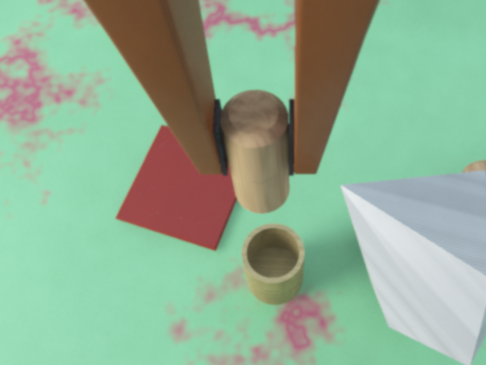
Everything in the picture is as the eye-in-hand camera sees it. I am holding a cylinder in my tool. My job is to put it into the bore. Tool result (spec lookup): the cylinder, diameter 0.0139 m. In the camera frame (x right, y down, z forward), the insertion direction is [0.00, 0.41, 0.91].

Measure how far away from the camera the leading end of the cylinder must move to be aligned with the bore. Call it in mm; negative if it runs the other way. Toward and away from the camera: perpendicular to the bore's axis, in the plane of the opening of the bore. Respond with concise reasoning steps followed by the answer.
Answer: Bottom at [262, 191], bore at [272, 252]
Gap along the axis ≈ 42.9 mm
Pushed straight in, it lands at [268, 247]
Its miss has a component of 5.2 px farther from the camera
Scale that way ≈ 2.93 px/mm
Offset = 5.2 / 2.93 = 1.8 mm
Answer: -1.8
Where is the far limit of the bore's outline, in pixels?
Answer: [270, 228]
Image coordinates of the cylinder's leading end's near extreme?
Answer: [264, 209]
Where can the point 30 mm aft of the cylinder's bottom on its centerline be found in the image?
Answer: [255, 130]
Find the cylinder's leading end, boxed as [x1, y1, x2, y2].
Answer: [243, 174, 281, 209]
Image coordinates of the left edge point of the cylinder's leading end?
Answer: [243, 193]
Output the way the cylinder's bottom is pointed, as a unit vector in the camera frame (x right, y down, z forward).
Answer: [0.00, 0.42, 0.91]
